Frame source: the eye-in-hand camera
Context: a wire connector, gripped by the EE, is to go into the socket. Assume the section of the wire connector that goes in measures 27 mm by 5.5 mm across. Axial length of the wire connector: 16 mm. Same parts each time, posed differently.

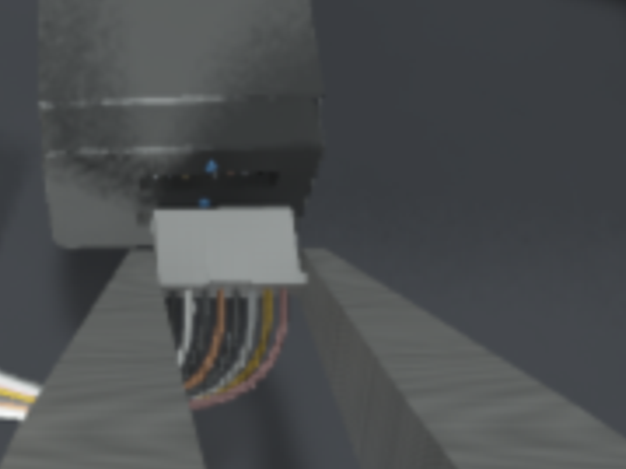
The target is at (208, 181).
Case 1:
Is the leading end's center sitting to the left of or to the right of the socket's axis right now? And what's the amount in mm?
2 mm right
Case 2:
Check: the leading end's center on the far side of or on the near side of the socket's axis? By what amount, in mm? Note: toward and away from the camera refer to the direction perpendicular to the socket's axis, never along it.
3 mm to the far side
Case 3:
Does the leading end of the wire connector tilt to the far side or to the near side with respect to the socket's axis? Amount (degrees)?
0 degrees
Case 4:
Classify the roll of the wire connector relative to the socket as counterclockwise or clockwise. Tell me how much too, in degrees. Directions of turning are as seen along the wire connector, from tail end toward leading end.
2 degrees clockwise
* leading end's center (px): (221, 215)
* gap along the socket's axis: 6 mm

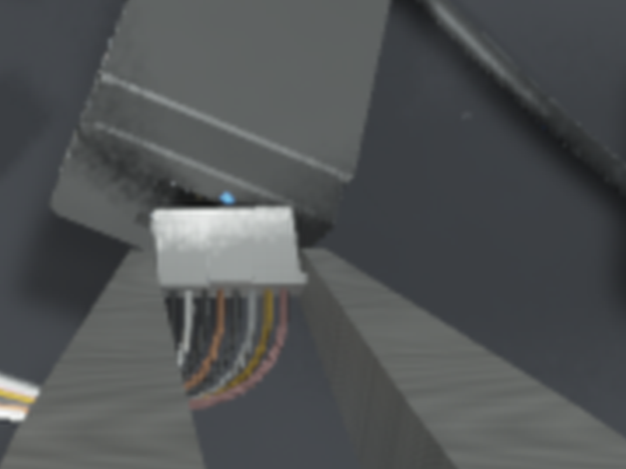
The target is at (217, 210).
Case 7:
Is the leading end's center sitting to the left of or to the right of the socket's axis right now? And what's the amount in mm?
1 mm right
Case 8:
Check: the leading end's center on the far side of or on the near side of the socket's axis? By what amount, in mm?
6 mm to the near side
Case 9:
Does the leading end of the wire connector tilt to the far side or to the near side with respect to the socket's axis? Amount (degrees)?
2 degrees to the near side
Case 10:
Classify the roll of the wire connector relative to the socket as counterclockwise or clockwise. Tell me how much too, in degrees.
14 degrees counterclockwise
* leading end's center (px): (221, 215)
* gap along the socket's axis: 4 mm

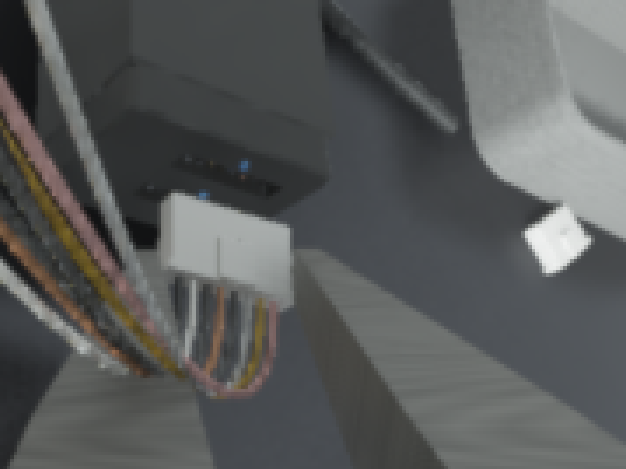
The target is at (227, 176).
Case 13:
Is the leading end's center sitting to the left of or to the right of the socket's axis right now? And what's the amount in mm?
1 mm left
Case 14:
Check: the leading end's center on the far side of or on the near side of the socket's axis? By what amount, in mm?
14 mm to the near side
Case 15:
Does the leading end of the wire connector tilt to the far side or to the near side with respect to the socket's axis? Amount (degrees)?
2 degrees to the far side
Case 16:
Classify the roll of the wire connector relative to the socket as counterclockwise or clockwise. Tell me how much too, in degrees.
6 degrees counterclockwise
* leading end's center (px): (226, 215)
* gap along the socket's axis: 17 mm

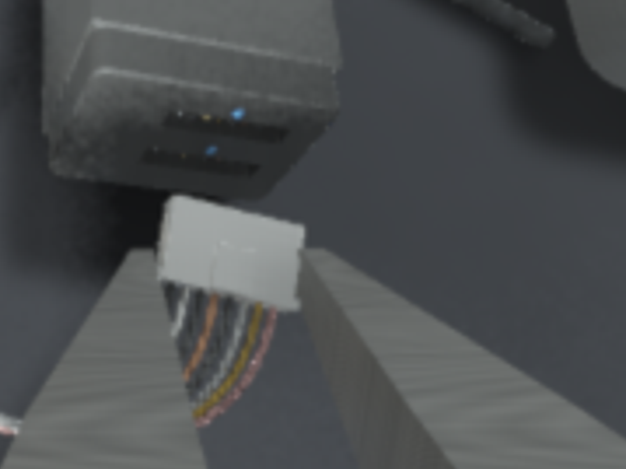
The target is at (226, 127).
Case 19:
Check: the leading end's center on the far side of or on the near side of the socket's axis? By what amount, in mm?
4 mm to the near side
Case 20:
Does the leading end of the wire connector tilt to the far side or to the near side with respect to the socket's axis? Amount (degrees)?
12 degrees to the near side
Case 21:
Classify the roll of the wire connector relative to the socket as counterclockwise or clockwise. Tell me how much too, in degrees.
2 degrees counterclockwise
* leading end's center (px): (236, 213)
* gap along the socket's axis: 23 mm

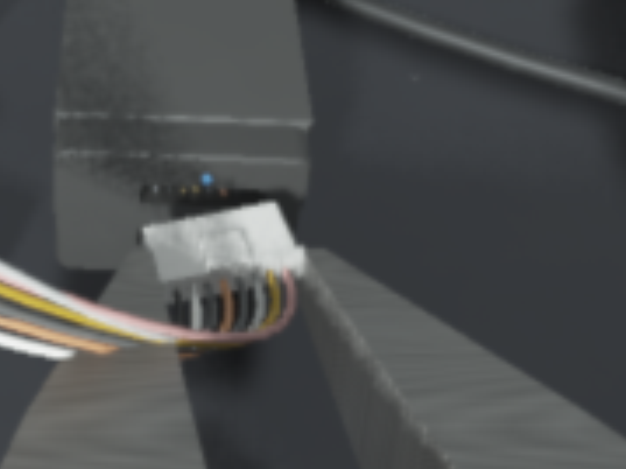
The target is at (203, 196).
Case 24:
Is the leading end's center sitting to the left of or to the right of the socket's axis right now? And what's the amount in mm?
1 mm right
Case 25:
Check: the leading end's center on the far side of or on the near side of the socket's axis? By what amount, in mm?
6 mm to the near side
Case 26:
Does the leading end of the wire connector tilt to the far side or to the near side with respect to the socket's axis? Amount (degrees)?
8 degrees to the far side
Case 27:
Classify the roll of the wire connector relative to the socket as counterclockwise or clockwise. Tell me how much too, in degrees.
7 degrees counterclockwise
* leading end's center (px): (209, 224)
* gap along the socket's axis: 13 mm

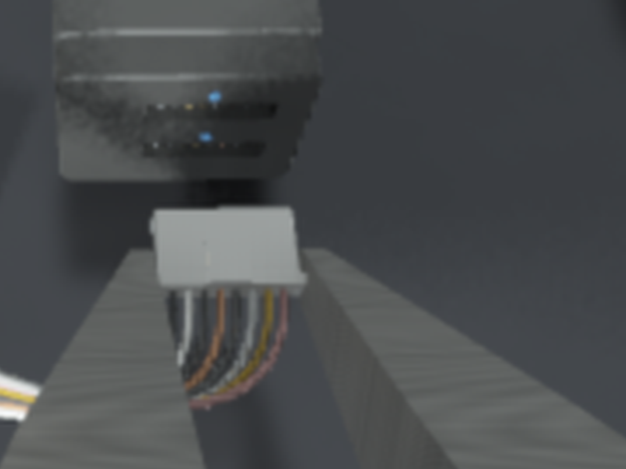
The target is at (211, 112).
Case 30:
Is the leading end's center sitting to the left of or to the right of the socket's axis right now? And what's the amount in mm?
0 mm
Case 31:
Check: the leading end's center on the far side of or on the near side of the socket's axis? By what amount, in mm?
0 mm
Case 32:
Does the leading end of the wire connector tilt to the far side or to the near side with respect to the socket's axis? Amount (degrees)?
0 degrees
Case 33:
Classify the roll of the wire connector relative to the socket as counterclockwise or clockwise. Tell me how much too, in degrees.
0 degrees
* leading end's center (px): (221, 215)
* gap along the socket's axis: 25 mm

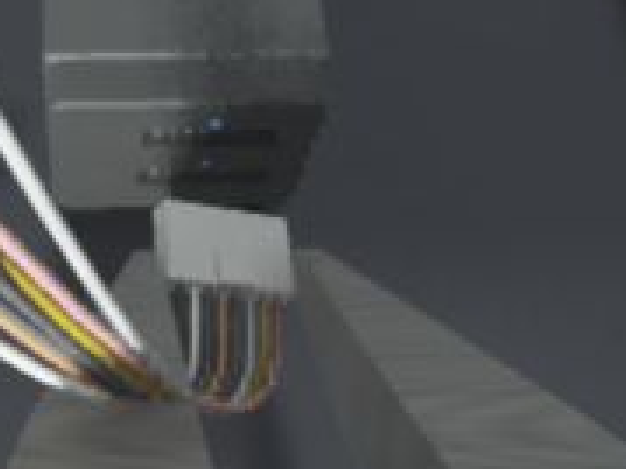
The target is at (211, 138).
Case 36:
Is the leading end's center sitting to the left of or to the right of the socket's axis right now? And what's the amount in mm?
0 mm
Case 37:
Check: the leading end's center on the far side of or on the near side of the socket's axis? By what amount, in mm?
6 mm to the far side
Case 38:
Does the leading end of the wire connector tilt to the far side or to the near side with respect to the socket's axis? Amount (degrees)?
2 degrees to the near side
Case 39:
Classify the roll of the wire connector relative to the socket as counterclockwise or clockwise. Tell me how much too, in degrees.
22 degrees clockwise
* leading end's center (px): (220, 214)
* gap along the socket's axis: 14 mm

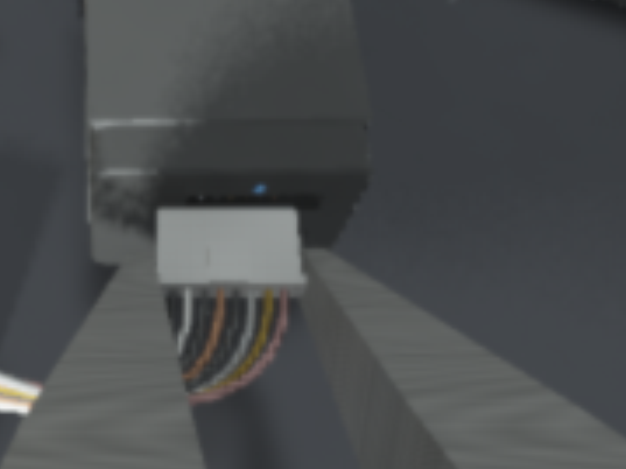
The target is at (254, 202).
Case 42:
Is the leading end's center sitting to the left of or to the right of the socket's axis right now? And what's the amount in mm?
6 mm left
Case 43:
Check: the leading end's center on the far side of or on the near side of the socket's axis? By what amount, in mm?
2 mm to the near side
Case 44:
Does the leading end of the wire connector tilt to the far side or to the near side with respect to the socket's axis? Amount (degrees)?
1 degree to the far side
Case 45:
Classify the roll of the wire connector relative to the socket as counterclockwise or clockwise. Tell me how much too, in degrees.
4 degrees counterclockwise
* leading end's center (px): (225, 215)
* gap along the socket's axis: 3 mm
